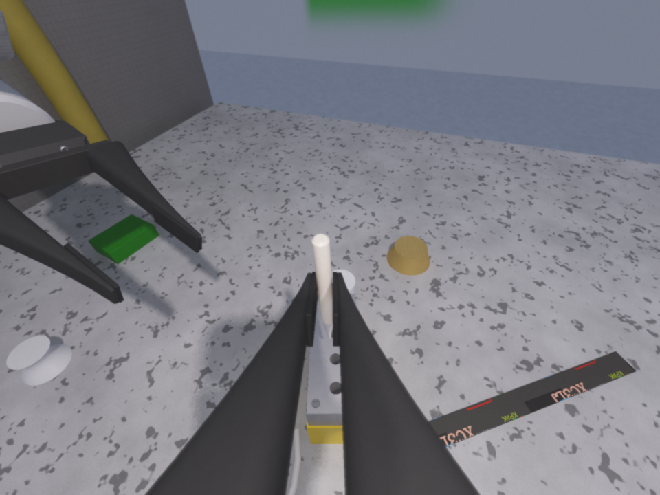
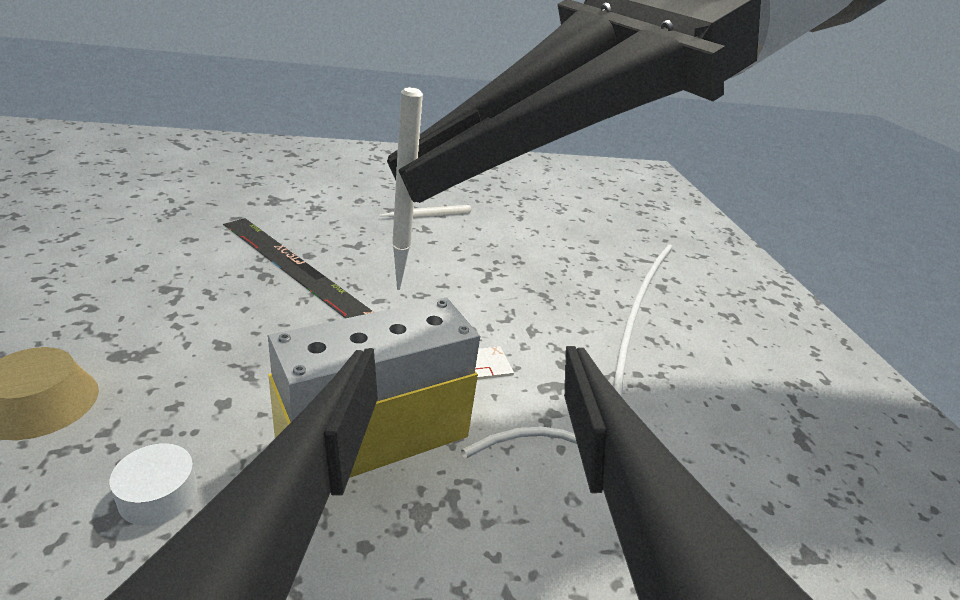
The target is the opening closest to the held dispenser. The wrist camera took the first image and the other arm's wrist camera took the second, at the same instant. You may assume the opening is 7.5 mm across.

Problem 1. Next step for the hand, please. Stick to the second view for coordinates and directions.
Shift the held dispenser 0.6 mm right and 4.0 mm away from the camera. Then push it straight in.
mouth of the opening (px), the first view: (335, 359)
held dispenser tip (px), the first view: (329, 337)
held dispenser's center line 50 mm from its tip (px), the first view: (324, 284)
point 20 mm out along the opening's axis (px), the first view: (335, 343)
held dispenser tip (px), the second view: (398, 289)
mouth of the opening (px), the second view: (397, 329)
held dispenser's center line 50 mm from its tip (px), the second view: (406, 174)
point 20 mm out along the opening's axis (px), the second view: (400, 290)
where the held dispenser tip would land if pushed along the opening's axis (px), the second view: (396, 334)
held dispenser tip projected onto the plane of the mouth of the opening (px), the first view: (330, 355)
